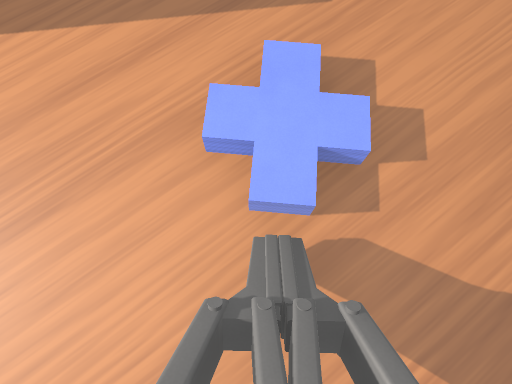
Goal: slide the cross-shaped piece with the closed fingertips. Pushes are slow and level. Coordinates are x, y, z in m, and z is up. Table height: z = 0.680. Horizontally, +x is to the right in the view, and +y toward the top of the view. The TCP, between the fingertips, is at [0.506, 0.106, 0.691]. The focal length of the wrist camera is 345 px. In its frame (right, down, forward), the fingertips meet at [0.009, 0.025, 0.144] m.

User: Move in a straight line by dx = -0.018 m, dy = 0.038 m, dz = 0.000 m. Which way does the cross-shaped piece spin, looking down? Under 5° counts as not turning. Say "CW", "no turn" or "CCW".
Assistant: CW

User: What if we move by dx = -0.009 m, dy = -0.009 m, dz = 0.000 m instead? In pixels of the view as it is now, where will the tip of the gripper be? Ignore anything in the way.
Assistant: [254, 273]
